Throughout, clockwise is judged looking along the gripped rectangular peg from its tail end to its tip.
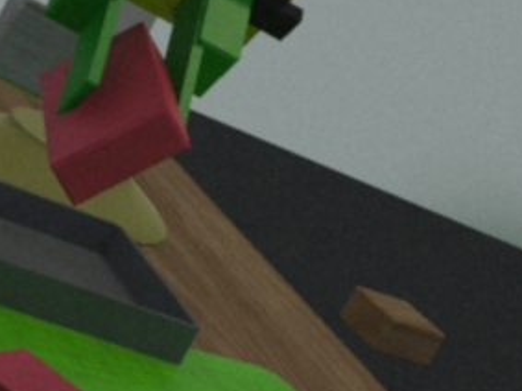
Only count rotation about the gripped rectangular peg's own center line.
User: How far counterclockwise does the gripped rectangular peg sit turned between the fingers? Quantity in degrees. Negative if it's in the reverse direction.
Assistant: 32
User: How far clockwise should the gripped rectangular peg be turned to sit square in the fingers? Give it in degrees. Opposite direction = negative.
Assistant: 32
